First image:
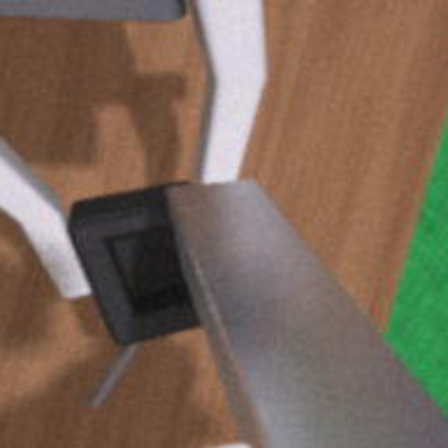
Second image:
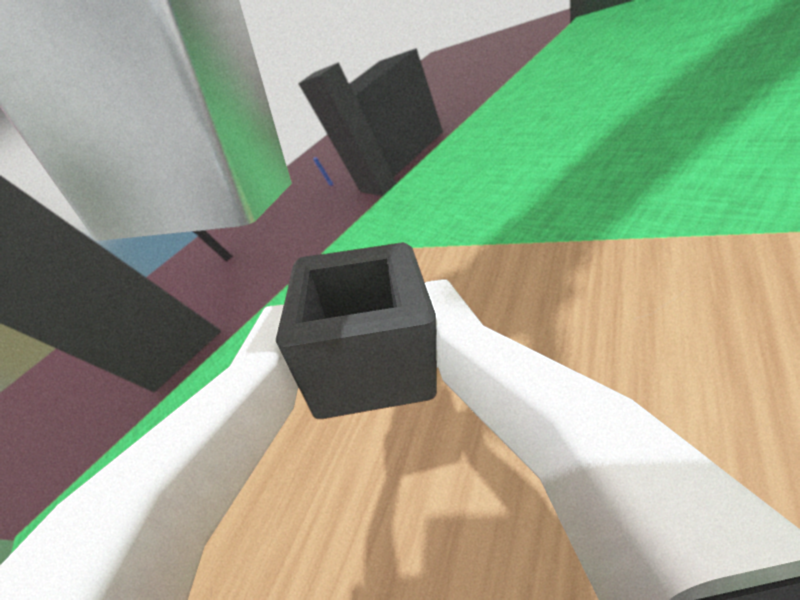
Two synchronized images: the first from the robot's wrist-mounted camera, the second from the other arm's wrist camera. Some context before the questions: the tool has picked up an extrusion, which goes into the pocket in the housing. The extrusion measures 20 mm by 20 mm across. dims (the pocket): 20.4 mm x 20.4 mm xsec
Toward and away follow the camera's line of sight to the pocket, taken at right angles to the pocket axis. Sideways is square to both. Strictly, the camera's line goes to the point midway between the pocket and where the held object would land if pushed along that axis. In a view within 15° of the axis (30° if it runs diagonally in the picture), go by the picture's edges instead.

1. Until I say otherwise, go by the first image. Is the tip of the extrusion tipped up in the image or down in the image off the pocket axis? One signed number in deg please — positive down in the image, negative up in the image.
-4
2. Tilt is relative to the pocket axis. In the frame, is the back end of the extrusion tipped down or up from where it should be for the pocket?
down
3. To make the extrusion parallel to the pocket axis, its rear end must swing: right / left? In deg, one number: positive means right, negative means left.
0
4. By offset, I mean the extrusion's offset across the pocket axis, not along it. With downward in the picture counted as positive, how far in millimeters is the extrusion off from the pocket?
-14.9 mm
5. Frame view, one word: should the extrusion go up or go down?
down
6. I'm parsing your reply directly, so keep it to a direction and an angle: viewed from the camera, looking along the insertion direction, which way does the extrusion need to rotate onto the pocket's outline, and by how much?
counterclockwise 6°
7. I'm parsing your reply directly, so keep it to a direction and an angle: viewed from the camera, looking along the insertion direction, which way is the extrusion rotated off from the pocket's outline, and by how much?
clockwise 6°
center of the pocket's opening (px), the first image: [162, 270]
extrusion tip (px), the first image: [221, 228]
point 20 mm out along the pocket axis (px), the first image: [168, 292]
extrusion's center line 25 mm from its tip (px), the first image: [240, 263]
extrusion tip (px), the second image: [208, 206]
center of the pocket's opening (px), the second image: [348, 283]
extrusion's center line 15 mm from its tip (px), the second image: [152, 80]
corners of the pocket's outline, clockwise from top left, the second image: [308, 267], [386, 255], [397, 304], [300, 319]
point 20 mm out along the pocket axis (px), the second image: [328, 201]
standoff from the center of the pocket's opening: 26.6 mm
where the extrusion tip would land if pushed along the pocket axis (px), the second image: [272, 333]
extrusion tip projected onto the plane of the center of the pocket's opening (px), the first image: [207, 206]
